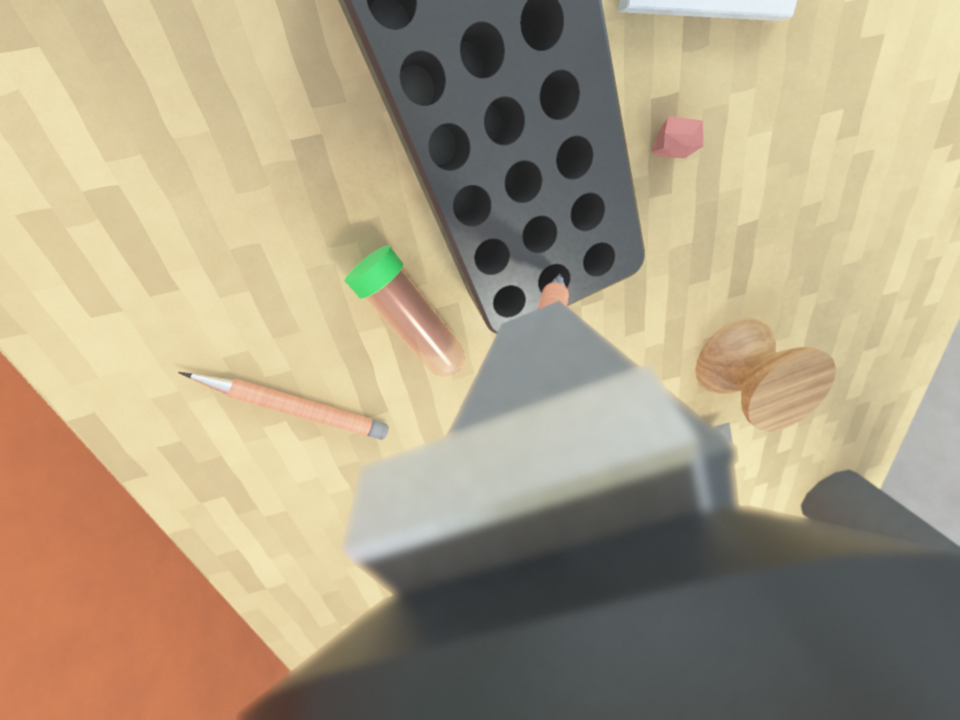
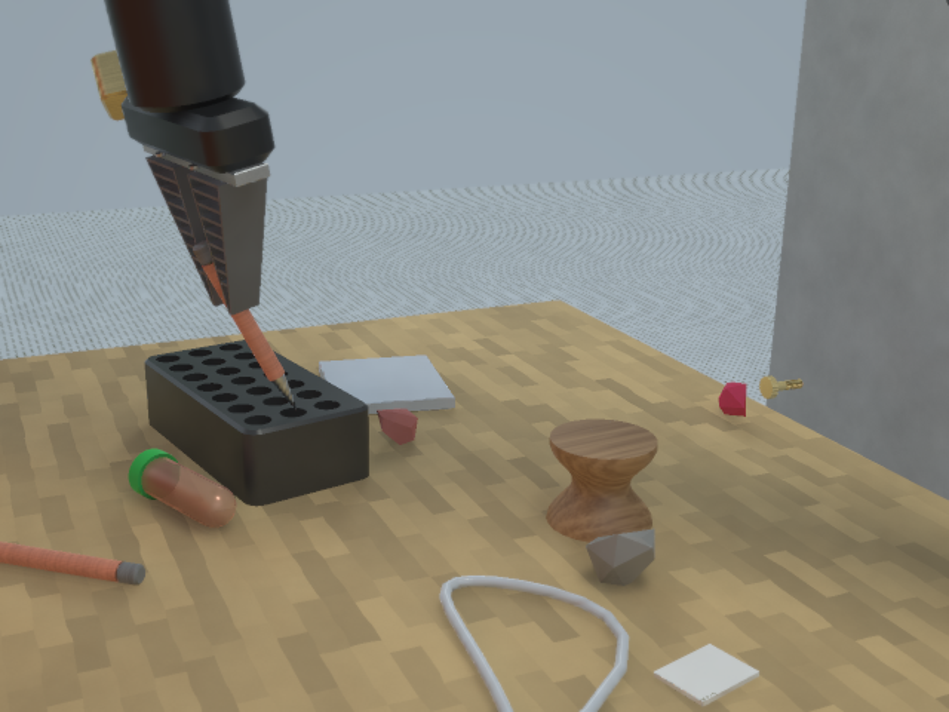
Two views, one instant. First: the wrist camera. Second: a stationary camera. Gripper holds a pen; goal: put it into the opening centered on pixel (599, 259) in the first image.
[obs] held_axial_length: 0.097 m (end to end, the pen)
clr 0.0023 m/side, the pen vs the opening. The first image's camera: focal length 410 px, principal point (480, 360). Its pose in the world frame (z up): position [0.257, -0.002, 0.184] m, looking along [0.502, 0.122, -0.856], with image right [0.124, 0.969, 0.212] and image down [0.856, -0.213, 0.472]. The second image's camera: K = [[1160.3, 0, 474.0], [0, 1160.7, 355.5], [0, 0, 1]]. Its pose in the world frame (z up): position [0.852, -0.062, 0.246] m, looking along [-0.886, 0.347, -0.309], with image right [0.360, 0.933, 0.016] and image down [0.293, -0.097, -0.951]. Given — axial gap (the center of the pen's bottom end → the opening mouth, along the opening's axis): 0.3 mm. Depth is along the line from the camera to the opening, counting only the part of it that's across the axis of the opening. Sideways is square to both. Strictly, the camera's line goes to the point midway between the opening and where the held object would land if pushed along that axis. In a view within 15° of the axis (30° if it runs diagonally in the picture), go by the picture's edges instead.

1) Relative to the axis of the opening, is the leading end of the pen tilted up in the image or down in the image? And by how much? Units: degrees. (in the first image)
15° up
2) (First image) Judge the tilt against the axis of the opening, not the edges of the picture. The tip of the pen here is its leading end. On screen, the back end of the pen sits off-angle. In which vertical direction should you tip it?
Up
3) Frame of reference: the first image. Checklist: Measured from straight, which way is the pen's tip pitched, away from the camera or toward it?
The tip is pitched 21° away from the camera.
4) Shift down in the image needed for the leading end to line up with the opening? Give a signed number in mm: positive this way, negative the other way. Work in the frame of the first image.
-12.7
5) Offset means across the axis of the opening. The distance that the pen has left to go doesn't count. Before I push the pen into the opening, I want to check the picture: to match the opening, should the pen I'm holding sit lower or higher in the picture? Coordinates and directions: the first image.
higher
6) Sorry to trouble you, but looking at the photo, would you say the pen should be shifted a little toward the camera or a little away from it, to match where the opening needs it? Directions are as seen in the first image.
away
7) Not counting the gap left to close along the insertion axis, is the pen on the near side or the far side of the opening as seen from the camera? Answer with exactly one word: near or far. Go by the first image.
near
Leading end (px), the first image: (560, 275)
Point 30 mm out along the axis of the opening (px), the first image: (641, 283)
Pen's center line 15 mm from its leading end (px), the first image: (556, 288)
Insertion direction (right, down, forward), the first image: [-0.21, -0.47, 0.86]
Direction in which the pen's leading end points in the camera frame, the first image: [0.24, -0.50, 0.83]
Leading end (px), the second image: (296, 410)
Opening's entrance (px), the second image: (327, 405)
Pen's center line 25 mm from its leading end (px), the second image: (273, 369)
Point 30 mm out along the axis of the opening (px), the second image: (325, 348)
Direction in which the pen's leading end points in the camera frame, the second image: [0.40, 0.82, 0.41]
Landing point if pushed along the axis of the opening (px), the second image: (296, 410)
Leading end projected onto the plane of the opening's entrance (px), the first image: (559, 274)
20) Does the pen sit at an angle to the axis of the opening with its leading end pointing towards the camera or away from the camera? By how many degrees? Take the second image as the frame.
5° away
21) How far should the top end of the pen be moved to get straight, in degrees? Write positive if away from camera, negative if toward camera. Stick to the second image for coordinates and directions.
+5°
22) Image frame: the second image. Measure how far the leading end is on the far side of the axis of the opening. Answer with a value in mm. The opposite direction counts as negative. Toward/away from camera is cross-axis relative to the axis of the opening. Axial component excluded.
-6.5
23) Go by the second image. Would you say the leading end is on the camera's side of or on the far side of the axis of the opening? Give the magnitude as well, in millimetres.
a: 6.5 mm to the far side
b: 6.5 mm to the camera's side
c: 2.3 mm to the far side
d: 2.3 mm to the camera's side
b
